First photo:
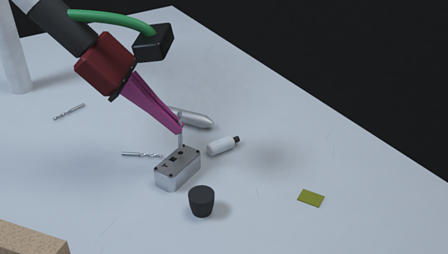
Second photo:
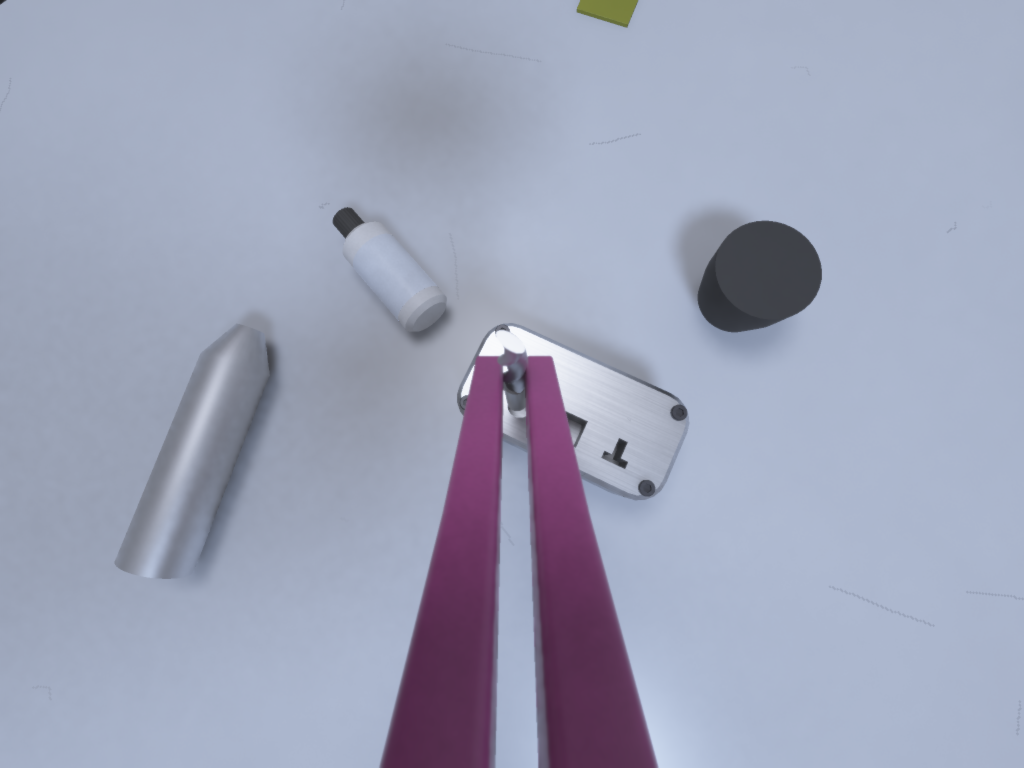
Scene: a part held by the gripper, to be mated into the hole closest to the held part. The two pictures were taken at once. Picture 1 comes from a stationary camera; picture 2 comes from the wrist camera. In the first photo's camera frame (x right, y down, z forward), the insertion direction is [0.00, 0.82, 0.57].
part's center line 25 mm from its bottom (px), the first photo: x=180, y=134

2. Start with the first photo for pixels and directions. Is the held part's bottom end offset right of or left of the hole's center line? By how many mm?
right, 0.3 mm

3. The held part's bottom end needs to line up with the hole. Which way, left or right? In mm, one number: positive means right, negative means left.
-0.3
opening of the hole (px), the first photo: x=180, y=152
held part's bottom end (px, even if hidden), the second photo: x=517, y=401

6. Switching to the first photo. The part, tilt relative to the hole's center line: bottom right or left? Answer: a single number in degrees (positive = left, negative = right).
2

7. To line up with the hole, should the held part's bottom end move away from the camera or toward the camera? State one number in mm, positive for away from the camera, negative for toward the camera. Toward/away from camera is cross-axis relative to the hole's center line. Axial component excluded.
-0.6

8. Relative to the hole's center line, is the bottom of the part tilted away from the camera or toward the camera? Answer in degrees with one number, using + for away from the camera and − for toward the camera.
1

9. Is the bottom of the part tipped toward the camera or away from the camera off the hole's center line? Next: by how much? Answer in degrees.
away, 1°
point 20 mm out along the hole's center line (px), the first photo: x=179, y=142
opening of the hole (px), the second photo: x=519, y=405
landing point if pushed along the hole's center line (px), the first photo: x=180, y=152
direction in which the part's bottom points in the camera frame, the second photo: [0.03, 0.21, 0.98]
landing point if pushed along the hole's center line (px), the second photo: x=517, y=404
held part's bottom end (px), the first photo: x=180, y=148
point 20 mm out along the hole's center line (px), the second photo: x=518, y=396
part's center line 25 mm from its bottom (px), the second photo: x=515, y=384
